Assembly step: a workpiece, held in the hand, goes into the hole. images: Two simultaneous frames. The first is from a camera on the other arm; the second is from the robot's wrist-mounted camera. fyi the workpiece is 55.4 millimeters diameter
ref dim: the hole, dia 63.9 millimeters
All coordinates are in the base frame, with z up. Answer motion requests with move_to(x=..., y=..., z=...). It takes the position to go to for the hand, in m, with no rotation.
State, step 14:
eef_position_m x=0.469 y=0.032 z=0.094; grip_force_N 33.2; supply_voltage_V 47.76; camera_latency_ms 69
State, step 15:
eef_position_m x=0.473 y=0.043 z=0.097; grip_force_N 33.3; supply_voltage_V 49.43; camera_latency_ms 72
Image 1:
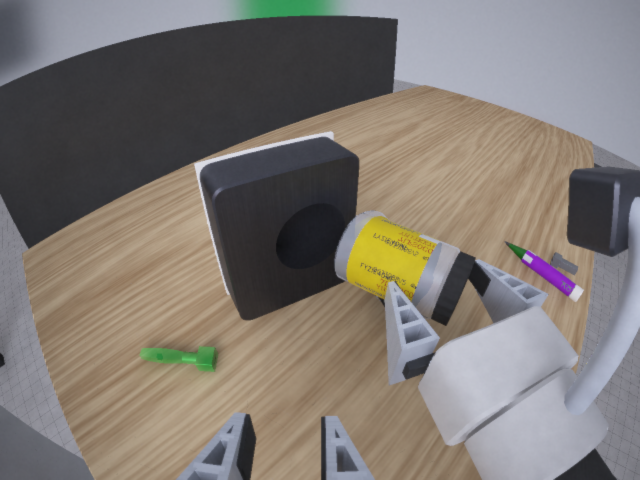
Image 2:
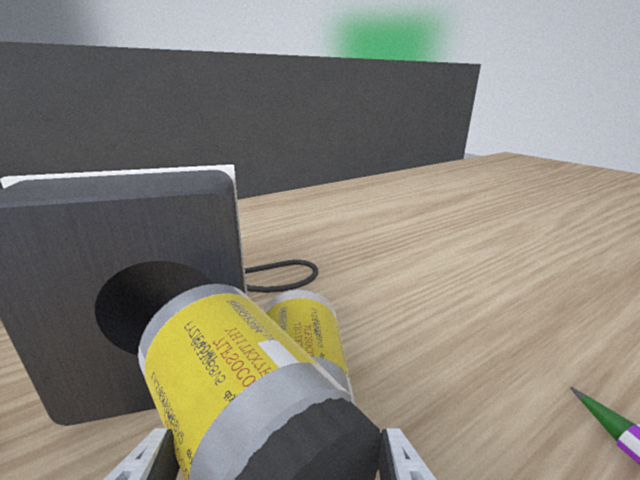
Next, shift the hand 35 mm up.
move_to(x=0.473, y=0.043, z=0.132)
